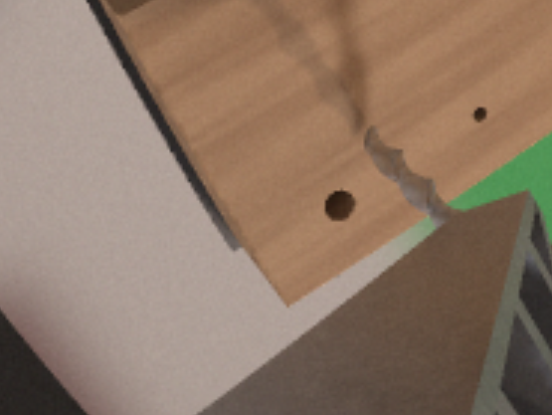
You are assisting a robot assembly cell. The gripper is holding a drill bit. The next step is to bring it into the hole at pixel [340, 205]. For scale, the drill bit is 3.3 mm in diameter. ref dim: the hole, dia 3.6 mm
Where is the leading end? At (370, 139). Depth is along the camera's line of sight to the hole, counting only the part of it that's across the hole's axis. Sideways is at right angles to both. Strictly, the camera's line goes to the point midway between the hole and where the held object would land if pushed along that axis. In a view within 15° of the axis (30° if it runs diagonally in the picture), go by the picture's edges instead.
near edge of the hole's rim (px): (329, 196)
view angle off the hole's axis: 31.2°
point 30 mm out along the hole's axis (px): (468, 325)
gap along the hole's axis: 2 mm
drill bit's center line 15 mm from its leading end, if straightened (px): (432, 187)
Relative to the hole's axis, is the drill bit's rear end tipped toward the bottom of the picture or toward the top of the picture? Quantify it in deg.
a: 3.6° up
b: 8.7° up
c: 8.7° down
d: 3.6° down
d
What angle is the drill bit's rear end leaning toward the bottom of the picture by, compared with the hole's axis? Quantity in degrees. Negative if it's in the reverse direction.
3.6
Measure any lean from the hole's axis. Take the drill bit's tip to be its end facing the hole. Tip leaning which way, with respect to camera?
Away from the camera.
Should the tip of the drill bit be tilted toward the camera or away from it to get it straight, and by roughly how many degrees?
Toward the camera, 2.1°
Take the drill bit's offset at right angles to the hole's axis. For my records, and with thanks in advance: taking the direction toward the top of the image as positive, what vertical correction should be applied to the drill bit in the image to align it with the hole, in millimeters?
-8 mm
